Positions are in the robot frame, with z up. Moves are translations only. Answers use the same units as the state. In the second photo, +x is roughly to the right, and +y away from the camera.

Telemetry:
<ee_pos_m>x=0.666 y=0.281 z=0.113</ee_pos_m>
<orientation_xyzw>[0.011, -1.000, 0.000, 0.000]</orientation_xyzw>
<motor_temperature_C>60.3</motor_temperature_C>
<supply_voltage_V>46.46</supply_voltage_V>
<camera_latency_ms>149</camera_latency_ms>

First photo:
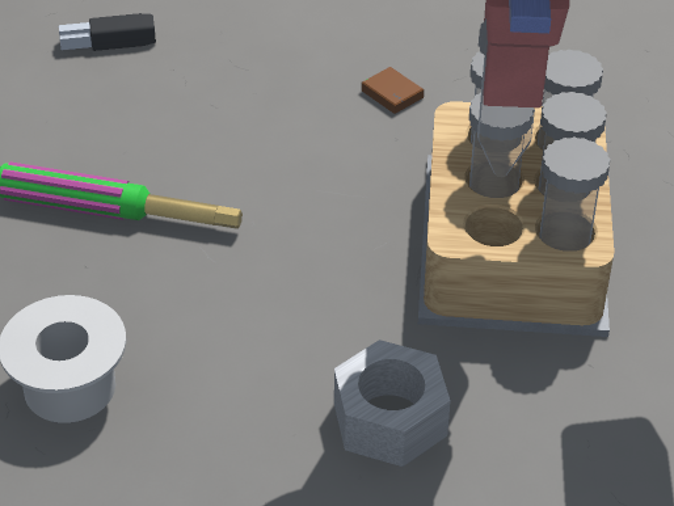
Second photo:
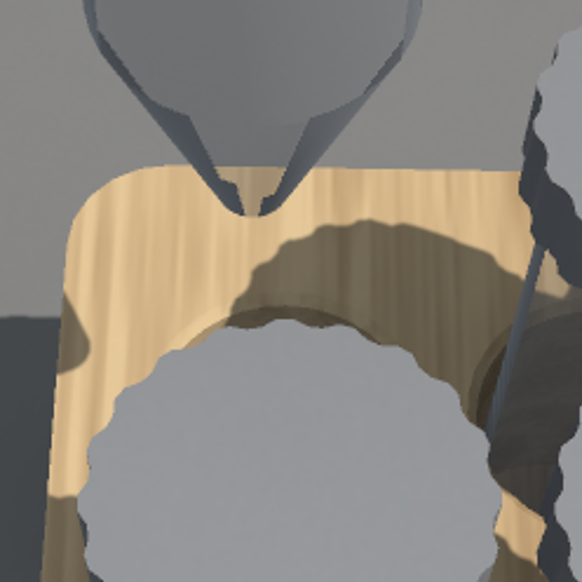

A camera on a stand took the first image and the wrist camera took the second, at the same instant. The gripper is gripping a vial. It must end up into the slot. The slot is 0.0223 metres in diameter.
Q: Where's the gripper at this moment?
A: x=0.666 y=0.281 z=0.113
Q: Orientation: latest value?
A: [0.011, -1.000, 0.000, 0.000]
